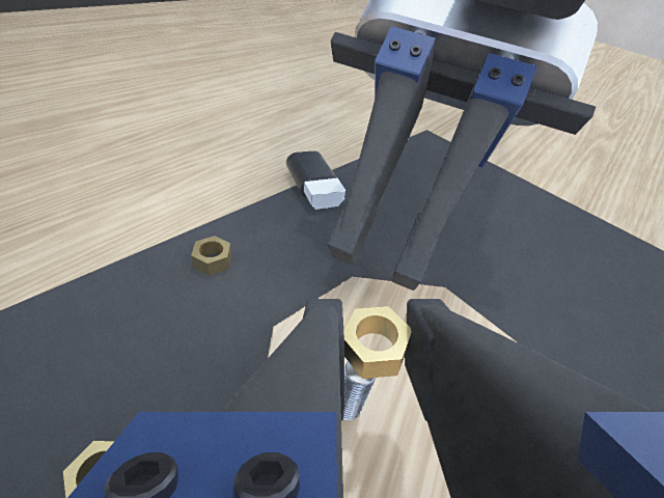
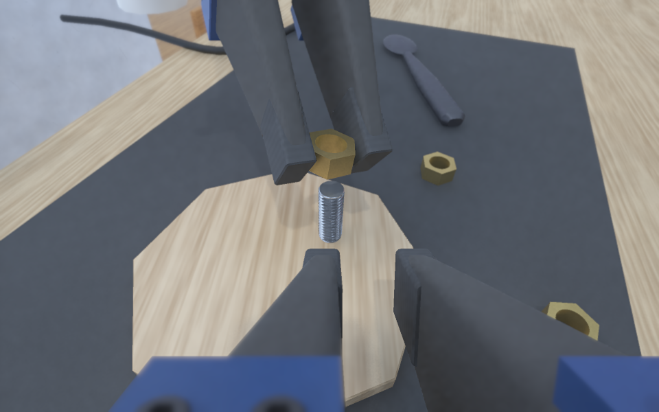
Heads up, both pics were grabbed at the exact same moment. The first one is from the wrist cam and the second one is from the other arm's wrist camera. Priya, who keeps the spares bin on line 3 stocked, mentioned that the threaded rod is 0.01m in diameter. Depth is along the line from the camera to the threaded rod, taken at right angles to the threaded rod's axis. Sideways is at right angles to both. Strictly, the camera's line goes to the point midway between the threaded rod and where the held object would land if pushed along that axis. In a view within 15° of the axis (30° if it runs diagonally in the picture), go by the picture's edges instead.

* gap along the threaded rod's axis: 12 mm
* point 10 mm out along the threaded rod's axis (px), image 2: x=332, y=168
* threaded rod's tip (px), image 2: x=331, y=188
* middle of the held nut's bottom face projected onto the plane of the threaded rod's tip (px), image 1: x=366, y=371
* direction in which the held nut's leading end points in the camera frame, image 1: [0.00, 0.73, 0.69]
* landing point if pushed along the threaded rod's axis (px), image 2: x=327, y=188
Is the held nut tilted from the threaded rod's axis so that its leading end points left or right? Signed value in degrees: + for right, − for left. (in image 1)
7
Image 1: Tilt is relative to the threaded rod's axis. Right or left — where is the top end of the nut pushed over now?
It is pushed over to the left.
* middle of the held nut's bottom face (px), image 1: x=374, y=350
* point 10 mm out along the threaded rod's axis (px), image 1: x=368, y=351
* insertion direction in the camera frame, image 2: [-0.02, 0.70, 0.71]
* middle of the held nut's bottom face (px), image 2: x=327, y=163
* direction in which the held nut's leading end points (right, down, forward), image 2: [-0.14, 0.72, 0.68]
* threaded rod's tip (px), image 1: x=361, y=368
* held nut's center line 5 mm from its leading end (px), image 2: x=329, y=151
